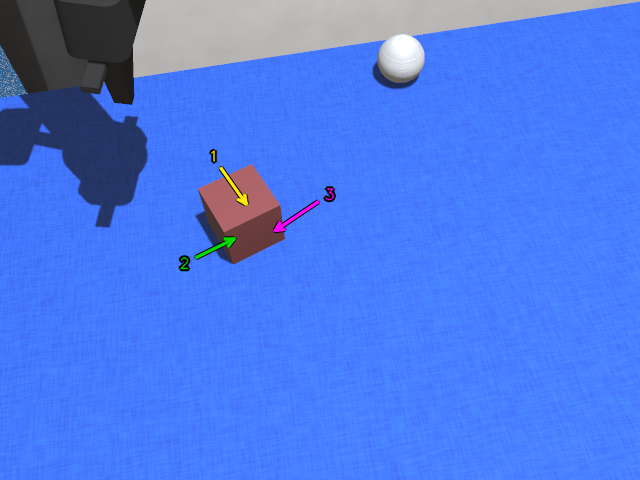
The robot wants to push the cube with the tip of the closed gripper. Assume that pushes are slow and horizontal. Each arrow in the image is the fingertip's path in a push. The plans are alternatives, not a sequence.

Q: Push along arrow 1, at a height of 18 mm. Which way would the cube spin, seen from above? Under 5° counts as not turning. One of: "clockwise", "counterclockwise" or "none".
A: clockwise

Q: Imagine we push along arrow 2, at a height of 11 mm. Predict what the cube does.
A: It slides, and turns counterclockwise by about 10° (seen from above).

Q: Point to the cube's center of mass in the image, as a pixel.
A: (242, 214)
